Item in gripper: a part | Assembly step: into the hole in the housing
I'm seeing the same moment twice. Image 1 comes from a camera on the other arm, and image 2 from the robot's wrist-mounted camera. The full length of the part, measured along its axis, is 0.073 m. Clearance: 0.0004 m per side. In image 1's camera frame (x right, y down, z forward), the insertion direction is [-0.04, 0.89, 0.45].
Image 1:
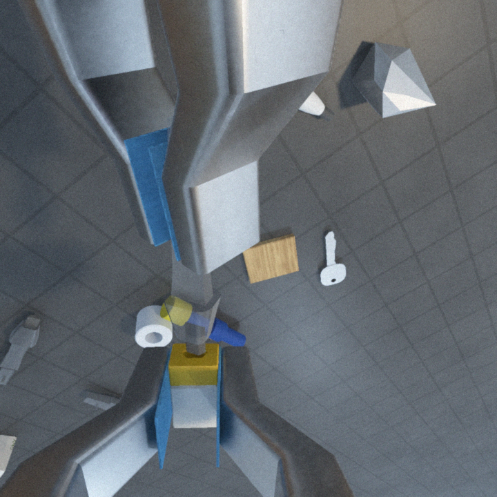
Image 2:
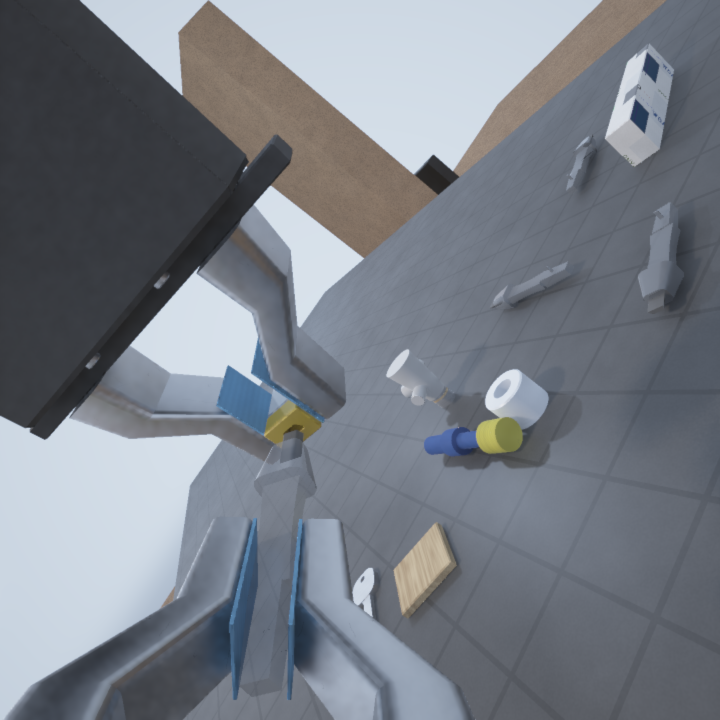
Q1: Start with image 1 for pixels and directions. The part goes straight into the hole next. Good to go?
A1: No. Twist the part 22° anticlockwise, as seen from its back end. Then push it straight in.
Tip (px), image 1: [194, 351]
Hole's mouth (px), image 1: [194, 354]
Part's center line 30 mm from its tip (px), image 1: [191, 273]
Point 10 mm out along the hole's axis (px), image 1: [193, 330]
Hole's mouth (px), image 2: [292, 431]
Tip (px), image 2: [292, 434]
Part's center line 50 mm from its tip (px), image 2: [273, 578]
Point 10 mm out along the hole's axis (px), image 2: [289, 453]
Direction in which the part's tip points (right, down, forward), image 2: [-0.03, -0.54, 0.84]
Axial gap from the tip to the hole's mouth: 1.3 mm
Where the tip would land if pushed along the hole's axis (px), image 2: [292, 431]
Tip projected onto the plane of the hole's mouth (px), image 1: [194, 354]
